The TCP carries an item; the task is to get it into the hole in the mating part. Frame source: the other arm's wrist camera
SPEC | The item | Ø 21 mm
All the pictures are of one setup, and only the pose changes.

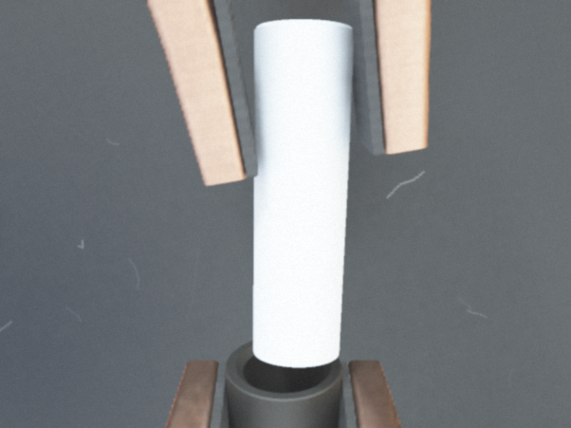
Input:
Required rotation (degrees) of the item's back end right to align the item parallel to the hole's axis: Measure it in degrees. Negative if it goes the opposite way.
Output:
-1
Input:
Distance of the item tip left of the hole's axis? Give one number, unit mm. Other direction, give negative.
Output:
-3.2
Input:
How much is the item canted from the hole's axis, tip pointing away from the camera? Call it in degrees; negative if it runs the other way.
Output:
-13
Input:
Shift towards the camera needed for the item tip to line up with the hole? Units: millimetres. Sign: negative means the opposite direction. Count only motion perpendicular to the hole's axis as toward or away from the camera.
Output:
-4.3

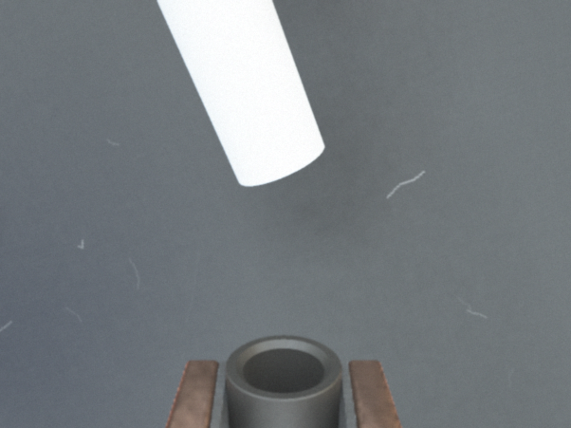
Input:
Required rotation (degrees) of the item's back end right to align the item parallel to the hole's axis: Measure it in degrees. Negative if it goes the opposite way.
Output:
22
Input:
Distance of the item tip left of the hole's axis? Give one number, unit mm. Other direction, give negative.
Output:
0.6
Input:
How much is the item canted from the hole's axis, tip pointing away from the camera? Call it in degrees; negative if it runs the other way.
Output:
1
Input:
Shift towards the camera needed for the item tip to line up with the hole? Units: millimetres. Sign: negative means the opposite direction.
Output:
9.3

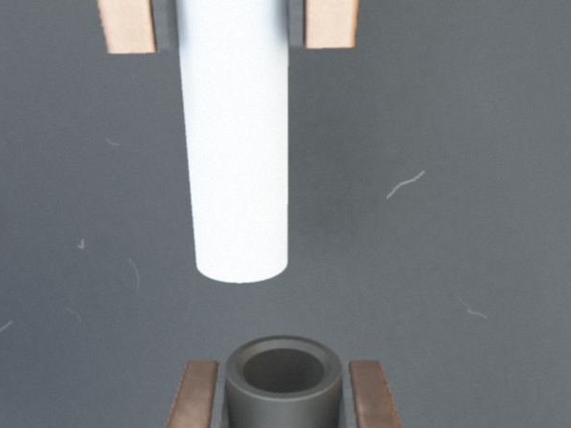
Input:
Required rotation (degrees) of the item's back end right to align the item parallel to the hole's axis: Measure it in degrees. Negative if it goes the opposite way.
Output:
0
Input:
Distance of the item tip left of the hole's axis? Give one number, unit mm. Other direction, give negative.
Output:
9.7
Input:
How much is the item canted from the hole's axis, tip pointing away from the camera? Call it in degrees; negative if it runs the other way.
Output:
0
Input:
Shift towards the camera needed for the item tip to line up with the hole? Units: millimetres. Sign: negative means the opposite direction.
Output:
0.4

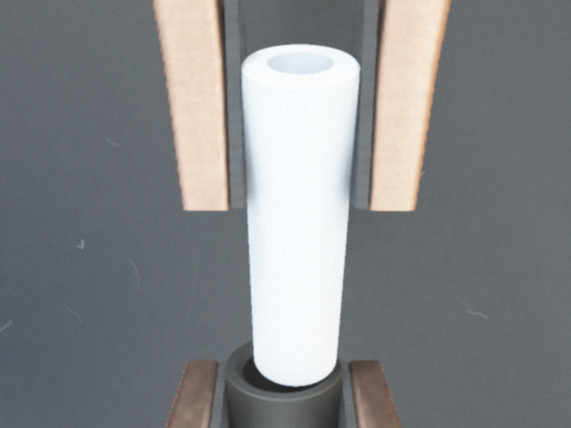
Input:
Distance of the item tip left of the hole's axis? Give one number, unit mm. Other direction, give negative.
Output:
-3.0
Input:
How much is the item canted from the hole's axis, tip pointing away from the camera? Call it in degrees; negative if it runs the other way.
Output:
11
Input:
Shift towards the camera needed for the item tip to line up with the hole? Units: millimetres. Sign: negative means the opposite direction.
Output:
-0.3

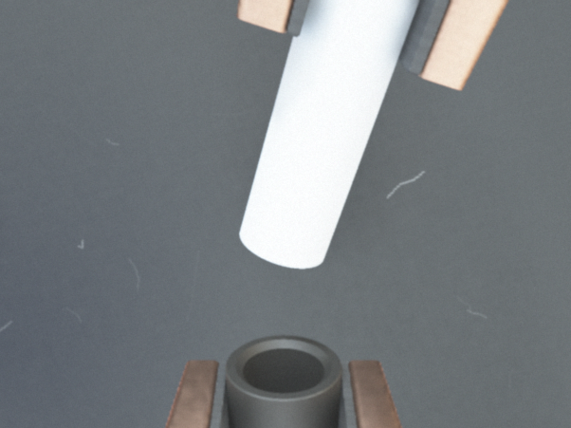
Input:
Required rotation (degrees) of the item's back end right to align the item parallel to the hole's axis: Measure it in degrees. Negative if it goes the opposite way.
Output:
-16
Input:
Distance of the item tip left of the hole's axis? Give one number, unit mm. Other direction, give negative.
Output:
0.3
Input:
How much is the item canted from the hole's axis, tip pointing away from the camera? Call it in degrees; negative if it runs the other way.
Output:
4
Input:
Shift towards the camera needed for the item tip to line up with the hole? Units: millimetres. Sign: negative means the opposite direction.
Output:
5.6
